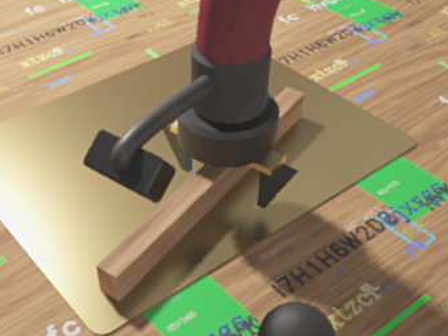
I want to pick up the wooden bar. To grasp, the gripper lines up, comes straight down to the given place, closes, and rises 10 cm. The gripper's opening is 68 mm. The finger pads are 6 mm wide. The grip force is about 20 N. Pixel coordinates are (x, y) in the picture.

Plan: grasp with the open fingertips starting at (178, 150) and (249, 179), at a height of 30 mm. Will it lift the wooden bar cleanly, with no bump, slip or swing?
No
